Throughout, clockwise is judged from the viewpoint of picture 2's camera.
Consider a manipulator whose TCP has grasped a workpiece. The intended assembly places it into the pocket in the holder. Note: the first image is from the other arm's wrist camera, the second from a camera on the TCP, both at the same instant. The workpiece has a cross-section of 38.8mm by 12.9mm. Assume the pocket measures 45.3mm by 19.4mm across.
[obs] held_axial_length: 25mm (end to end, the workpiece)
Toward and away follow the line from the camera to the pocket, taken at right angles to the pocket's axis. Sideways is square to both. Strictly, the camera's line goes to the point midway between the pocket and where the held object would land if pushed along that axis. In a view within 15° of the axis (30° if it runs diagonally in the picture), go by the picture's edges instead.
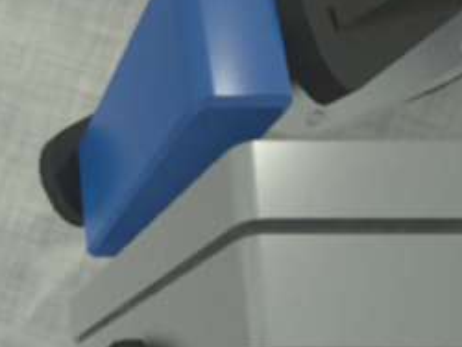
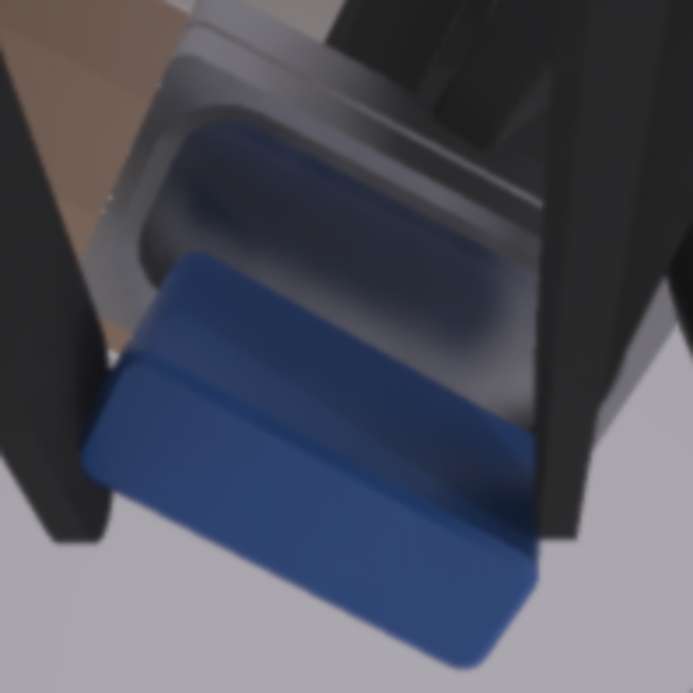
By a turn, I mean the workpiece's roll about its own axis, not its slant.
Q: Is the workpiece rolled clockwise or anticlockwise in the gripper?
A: Clockwise

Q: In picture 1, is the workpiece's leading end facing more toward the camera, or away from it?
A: Toward
